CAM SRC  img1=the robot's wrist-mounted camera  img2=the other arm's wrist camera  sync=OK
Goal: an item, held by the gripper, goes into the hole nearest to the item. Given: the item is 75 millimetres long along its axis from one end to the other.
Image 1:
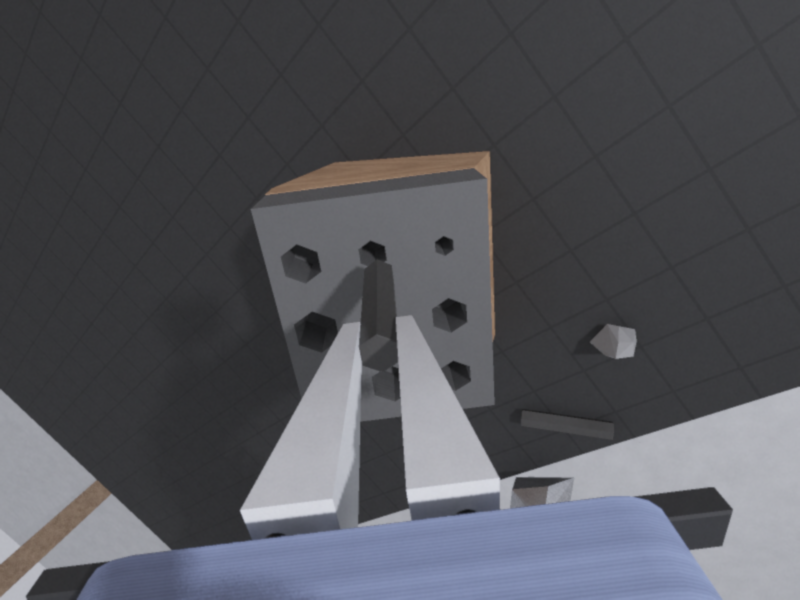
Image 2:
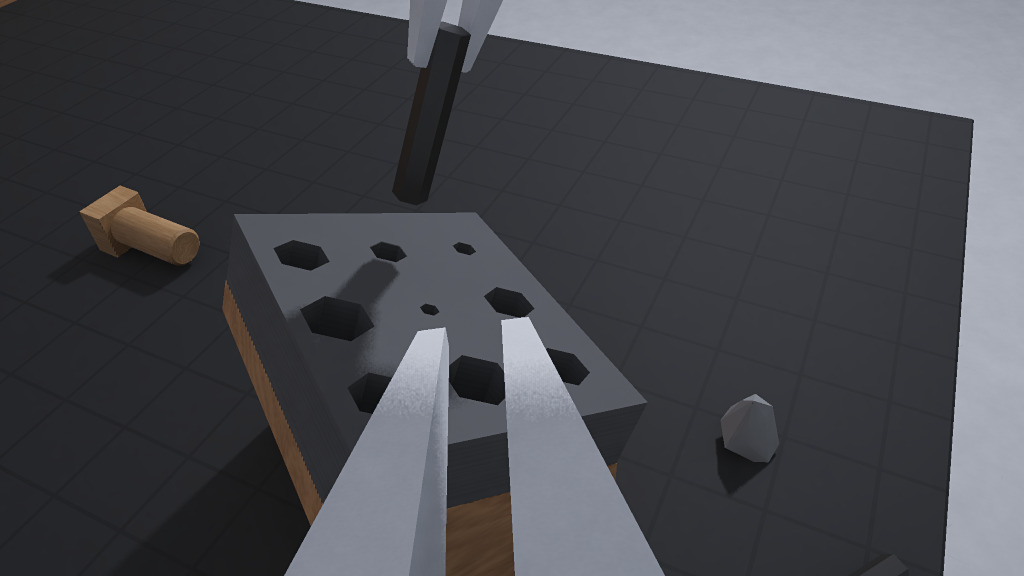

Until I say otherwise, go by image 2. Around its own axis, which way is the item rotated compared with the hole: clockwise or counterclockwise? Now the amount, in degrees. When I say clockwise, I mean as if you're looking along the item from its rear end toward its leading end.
0°

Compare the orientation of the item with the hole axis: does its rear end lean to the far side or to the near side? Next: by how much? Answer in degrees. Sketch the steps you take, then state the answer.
Leading end at (409, 196)
50 mm back along its center line: (436, 89)
If it were straight, that would be at (436, 89)
The difference has a component of 0.0 px to the far side
At about 0.77 px/mm, that's 0.0 / 0.77 = 0.0 mm
Its rear end leans asin(0.0 / 50) = 0° that way
Answer: 0°

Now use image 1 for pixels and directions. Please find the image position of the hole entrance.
(372, 255)

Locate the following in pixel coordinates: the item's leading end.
(379, 273)

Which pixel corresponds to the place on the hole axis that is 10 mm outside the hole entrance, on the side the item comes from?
(372, 261)

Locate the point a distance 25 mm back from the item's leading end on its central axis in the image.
(379, 294)

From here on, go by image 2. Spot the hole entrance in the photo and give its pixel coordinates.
(388, 251)

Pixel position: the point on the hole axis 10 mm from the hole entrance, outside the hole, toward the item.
(393, 233)

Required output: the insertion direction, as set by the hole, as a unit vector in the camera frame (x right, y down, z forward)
[-0.29, 0.81, 0.51]

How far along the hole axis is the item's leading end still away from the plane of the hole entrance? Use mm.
28.7 mm

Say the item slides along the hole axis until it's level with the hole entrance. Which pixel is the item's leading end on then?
(395, 251)

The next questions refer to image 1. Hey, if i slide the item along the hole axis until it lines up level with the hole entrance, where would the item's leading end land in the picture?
(379, 254)
